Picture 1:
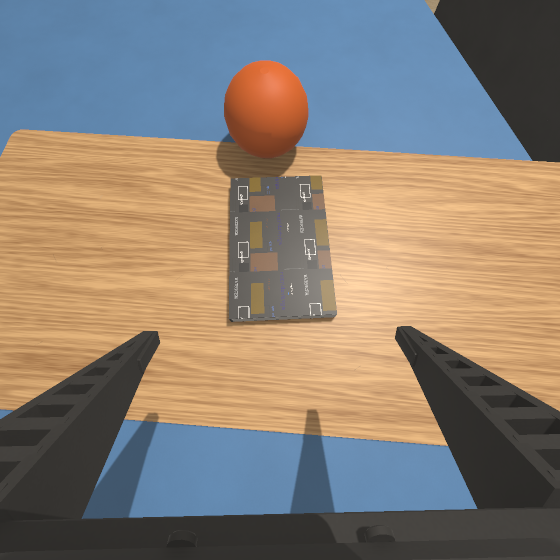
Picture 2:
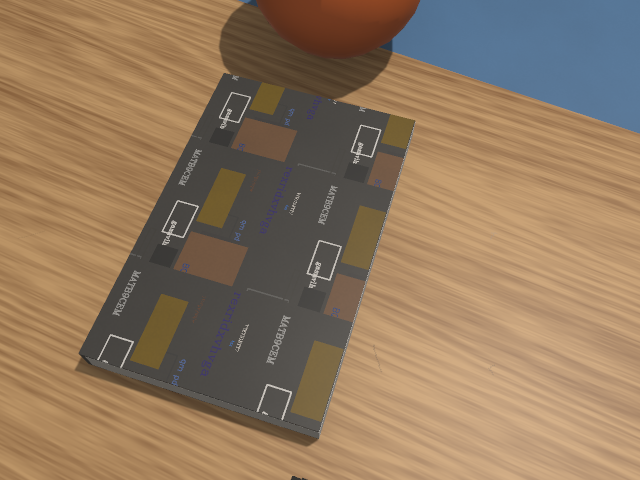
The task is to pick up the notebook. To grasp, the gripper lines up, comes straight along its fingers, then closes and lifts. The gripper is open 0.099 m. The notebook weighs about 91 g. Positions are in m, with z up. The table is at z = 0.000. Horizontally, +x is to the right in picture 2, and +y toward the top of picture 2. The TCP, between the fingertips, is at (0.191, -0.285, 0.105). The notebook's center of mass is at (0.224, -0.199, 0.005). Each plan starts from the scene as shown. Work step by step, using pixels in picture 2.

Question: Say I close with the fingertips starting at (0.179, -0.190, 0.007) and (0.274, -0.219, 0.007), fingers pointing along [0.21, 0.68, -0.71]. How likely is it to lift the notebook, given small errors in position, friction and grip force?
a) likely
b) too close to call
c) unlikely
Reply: Open fingertips: (145, 209) and (404, 280)
Their height above the table: 0.007 m
Way in: clear.
The fingers overlap it by 0.009 m from their tips.
Width at the pads: 0.081 m
Once gripped, the pads press on it head-on.
Weight: about 91 g
Center of mass: (265, 232)
The pads can hold that.
Answer: a

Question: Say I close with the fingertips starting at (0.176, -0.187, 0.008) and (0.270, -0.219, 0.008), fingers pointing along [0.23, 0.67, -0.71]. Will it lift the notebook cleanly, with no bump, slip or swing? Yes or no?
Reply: Open fingertips: (138, 199) and (393, 279)
Their height above the table: 0.008 m
Way in: clear.
The fingers overlap it by 0.007 m from their tips.
Width at the pads: 0.081 m
Once gripped, the pads press on it head-on.
Weight: about 91 g
Center of mass: (265, 232)
The pads can hold that.
Answer: Yes
